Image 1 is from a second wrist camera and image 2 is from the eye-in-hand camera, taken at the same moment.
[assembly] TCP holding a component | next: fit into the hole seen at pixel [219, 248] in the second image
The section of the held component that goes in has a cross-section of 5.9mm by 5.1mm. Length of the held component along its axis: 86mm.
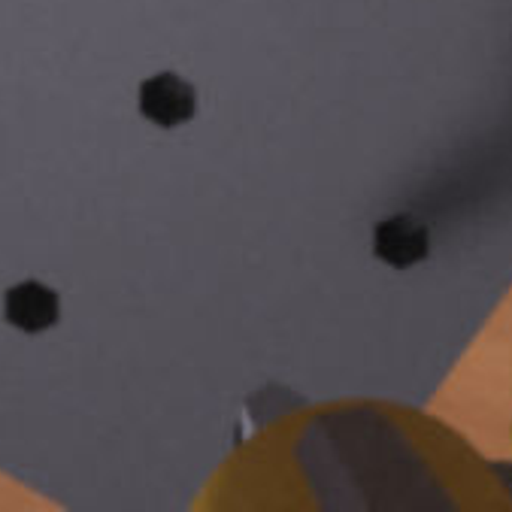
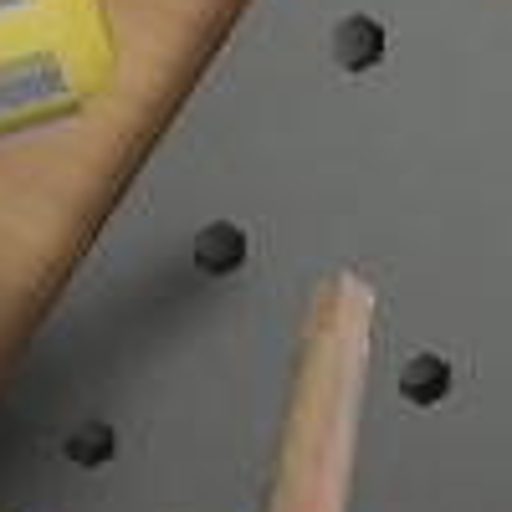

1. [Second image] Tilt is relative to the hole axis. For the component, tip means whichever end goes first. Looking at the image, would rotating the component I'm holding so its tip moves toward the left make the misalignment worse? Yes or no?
No
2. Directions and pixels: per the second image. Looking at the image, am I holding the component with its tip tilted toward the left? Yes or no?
No
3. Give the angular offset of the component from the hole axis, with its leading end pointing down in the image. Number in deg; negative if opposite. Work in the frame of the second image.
-18.6
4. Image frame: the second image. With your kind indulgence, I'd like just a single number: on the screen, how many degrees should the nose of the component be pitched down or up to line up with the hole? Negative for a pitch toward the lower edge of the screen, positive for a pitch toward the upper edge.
-18.6°
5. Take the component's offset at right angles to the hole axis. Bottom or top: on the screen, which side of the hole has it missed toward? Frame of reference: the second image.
top
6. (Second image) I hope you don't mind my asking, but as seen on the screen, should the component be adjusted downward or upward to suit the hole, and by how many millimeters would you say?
Downward, 1.4 mm
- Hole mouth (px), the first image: (401, 241)
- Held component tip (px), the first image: (272, 416)
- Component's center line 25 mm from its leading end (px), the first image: (312, 502)
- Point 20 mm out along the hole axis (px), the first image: (396, 349)
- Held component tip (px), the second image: (343, 298)
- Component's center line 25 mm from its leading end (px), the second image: (308, 479)
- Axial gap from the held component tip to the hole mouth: 28.1 mm
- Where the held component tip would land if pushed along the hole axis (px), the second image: (312, 236)
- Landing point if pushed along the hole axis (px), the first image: (300, 253)
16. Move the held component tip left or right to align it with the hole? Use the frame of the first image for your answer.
Right
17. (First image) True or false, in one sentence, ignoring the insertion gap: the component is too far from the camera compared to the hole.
True, it is too far from the camera.
